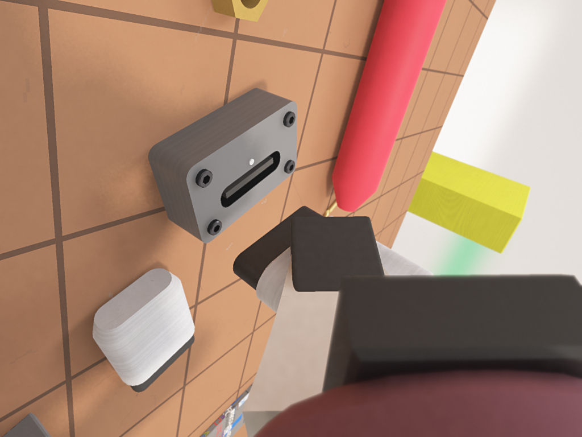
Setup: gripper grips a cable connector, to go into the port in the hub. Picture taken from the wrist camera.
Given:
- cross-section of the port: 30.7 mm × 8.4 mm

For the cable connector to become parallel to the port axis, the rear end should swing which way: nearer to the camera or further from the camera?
Further
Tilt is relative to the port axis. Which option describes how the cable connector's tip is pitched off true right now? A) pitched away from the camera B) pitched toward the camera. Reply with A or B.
A
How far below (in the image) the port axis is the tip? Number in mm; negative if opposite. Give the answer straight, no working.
13
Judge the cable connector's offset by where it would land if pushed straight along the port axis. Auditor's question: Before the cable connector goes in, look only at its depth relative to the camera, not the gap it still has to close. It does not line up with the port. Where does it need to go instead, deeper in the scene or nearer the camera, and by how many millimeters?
Deeper in the scene, 14 mm
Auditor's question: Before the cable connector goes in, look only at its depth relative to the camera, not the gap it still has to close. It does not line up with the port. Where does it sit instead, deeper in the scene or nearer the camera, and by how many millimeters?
Nearer the camera, 14 mm
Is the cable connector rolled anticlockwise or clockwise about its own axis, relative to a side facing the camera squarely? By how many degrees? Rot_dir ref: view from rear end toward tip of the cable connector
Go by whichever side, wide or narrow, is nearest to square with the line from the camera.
Clockwise, 34°
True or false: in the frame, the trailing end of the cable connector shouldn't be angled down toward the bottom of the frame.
True
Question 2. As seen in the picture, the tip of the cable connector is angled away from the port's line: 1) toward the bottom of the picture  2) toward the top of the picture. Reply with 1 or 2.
2
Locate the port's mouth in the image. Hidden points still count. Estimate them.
x=252, y=178
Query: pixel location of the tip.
x=272, y=237
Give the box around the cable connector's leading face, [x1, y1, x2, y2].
[232, 205, 306, 273]
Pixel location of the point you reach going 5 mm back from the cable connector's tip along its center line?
x=285, y=246
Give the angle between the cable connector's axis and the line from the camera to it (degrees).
61°
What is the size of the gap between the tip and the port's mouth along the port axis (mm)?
25 mm
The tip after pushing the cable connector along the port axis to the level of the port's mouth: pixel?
x=210, y=201
